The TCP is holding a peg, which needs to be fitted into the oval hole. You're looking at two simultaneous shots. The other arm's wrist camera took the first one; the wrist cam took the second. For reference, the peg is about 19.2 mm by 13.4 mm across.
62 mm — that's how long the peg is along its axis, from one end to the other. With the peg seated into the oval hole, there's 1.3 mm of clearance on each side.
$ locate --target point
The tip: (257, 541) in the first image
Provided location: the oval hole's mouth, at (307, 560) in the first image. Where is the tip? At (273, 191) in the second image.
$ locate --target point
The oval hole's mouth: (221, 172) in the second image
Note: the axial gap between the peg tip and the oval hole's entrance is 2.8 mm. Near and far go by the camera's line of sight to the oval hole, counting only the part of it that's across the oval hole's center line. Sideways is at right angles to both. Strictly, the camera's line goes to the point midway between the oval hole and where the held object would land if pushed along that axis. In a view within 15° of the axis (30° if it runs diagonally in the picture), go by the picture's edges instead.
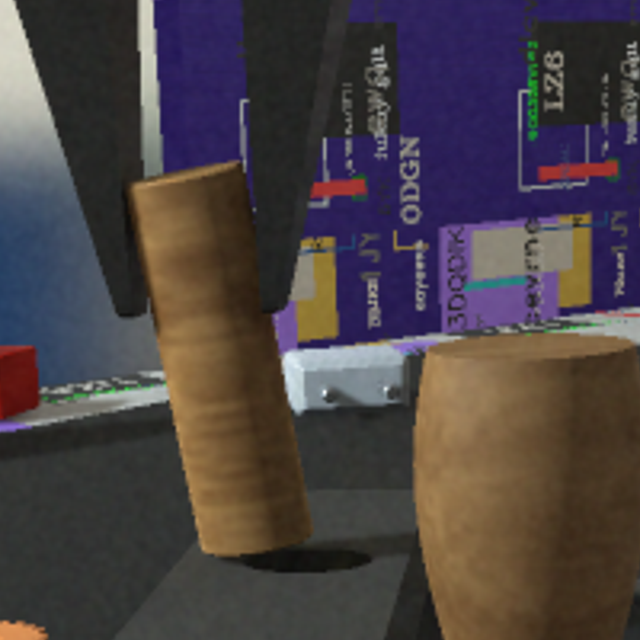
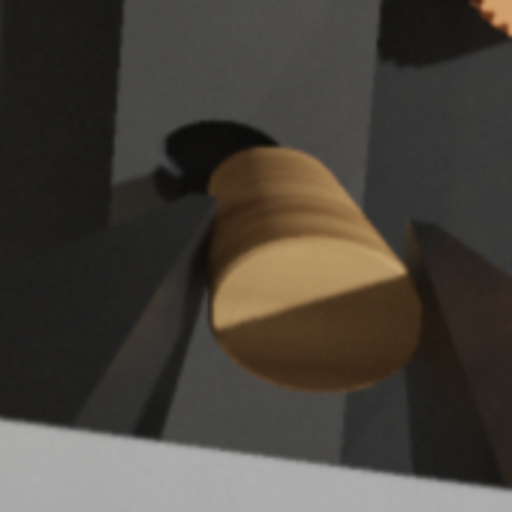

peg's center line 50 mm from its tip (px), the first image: (198, 246)
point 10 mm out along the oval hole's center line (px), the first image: (304, 501)
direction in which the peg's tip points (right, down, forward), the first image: [0.19, 0.93, 0.31]
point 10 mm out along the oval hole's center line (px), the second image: (212, 189)
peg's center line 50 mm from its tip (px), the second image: (306, 280)
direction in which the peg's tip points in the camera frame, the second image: [-0.06, 0.02, 1.00]
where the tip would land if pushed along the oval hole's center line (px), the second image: (275, 186)
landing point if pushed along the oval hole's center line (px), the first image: (258, 558)
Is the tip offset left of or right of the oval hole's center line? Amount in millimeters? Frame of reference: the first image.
left, 8.1 mm
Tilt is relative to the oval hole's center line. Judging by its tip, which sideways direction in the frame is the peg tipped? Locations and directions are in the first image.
Right
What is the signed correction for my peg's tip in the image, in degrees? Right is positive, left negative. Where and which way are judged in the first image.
-8°
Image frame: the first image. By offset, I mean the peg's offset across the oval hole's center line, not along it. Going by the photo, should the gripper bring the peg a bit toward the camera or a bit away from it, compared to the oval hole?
A bit toward the camera, 2.8 mm.
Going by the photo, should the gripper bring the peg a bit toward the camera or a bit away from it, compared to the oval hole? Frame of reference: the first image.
A bit toward the camera, 2.8 mm.
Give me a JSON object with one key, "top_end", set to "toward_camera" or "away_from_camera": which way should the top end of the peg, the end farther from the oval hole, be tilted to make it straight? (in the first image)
{"top_end": "away_from_camera"}
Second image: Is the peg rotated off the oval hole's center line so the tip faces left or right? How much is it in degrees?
left, 5°
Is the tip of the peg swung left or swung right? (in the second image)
It's swung left.
